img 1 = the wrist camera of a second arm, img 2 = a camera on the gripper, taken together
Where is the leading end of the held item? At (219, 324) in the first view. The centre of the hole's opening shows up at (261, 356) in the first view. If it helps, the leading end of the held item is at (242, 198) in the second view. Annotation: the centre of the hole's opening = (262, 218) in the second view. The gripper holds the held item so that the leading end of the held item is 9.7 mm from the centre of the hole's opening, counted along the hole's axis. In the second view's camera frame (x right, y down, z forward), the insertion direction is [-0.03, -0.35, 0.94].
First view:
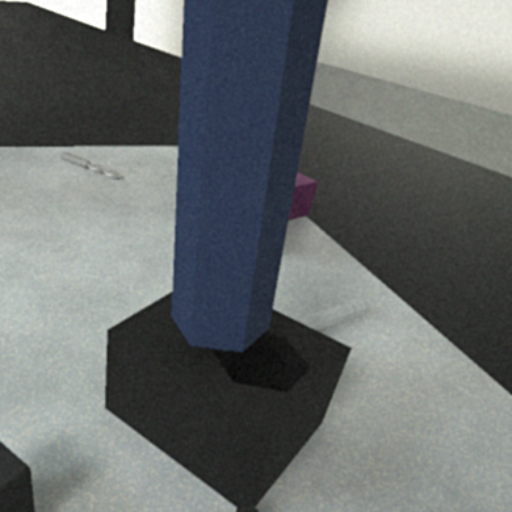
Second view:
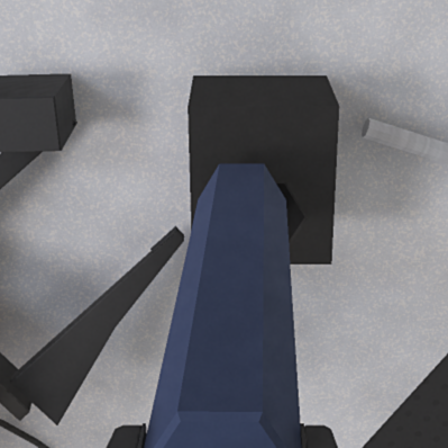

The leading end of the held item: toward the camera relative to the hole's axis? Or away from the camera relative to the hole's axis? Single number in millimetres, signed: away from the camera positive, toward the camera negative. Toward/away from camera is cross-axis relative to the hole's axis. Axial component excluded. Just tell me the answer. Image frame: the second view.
-14

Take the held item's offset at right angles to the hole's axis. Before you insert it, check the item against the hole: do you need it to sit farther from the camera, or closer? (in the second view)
Farther

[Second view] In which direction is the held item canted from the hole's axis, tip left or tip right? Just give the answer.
right

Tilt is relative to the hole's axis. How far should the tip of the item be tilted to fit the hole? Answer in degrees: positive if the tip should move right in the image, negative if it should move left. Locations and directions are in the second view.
-2°

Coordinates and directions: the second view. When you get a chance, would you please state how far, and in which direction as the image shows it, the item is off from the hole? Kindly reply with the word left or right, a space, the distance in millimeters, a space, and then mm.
left 7 mm

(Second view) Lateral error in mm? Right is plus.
-7 mm

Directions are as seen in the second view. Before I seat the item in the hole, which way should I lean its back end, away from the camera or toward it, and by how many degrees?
Away from the camera, by 3 degrees.

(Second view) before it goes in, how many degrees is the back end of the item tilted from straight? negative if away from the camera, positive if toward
+3°
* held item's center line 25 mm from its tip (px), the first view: (226, 257)
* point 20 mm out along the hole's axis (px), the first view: (274, 307)
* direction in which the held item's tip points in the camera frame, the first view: [-0.02, 0.82, 0.57]
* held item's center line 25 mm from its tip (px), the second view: (239, 228)
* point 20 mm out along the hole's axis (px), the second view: (264, 245)
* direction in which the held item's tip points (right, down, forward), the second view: [0.01, -0.30, 0.95]
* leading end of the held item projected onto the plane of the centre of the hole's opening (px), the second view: (241, 186)
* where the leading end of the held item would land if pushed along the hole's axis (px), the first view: (215, 347)
